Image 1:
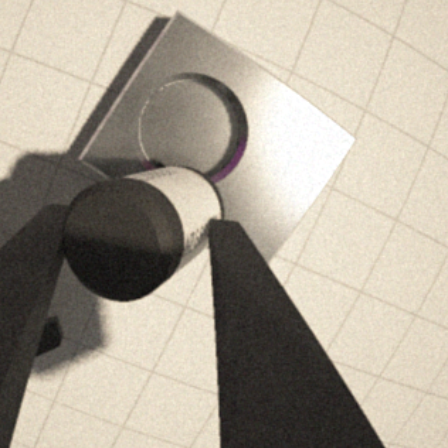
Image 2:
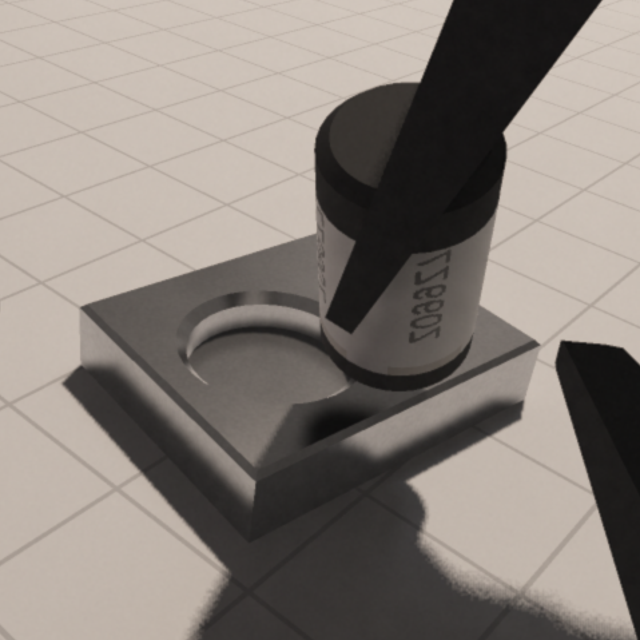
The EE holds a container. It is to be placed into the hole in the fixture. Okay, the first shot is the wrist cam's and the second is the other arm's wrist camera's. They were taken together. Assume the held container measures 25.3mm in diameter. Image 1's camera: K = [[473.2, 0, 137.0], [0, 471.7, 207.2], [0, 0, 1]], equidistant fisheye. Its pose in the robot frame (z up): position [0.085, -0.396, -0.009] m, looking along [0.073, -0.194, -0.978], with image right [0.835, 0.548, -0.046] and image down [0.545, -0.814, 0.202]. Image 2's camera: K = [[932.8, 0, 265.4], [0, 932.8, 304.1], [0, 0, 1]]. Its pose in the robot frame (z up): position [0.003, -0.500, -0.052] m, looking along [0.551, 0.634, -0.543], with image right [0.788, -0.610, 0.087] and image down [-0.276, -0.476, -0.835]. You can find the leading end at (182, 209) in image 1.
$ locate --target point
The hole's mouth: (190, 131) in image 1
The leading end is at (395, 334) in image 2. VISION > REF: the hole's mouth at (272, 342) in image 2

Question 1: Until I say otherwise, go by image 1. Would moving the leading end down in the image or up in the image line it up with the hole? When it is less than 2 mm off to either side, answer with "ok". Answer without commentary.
up

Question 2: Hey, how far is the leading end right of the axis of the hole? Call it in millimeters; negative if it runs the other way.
-2.5

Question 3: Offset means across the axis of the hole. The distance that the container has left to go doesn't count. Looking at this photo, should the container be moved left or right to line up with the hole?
It should be moved right.

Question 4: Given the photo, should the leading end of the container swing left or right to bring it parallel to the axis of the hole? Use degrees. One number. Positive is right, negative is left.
-21.6

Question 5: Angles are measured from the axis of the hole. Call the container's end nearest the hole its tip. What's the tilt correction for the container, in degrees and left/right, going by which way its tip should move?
21.6° left

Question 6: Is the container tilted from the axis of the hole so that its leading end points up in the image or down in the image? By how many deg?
1.7° down
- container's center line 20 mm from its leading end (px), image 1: (156, 222)
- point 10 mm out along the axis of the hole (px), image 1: (192, 132)
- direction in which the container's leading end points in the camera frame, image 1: [0.41, -0.15, 0.90]
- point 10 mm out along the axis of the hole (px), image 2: (277, 296)
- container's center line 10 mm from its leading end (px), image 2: (398, 298)
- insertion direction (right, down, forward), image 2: [-0.09, 0.84, 0.54]
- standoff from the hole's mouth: 10.3 mm
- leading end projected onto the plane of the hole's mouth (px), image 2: (385, 381)
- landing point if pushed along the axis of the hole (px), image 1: (181, 202)

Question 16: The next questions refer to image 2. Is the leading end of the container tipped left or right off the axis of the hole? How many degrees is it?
5.6° right

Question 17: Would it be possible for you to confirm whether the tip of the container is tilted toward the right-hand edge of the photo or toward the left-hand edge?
It is tilted toward the right-hand edge.
